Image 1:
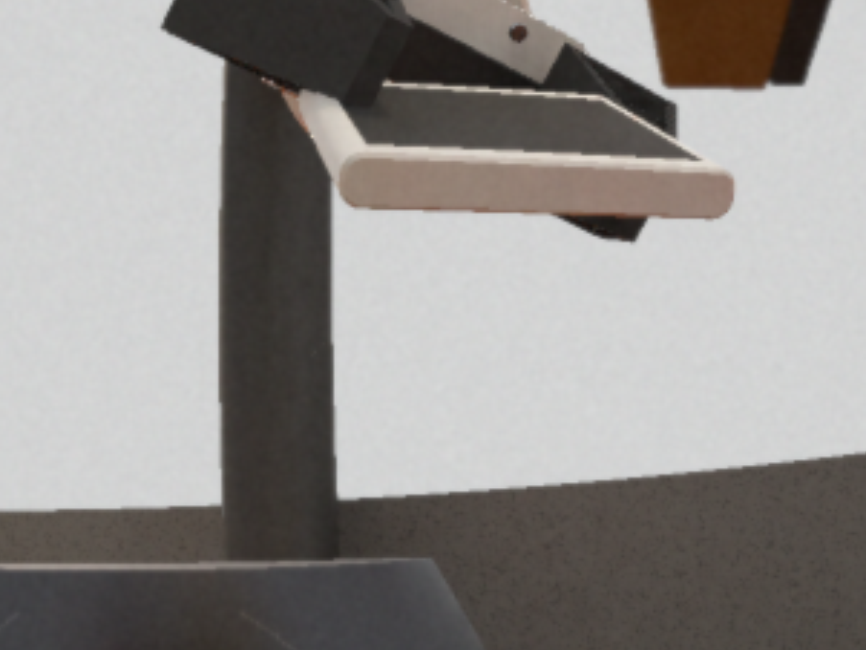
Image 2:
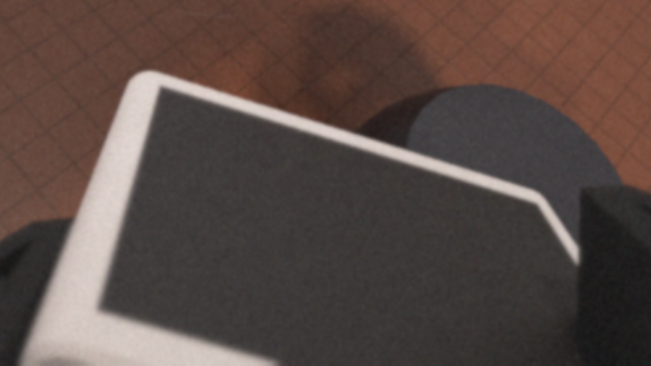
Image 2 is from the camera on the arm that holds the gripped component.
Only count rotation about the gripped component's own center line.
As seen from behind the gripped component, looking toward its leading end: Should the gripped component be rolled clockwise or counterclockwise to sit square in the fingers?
Counterclockwise

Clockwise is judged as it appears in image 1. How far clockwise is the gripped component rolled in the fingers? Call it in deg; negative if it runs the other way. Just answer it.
-23

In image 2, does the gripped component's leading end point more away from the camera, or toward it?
Away

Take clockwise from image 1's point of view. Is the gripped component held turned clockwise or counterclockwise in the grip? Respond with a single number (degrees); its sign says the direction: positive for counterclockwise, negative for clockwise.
23

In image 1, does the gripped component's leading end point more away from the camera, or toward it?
Toward
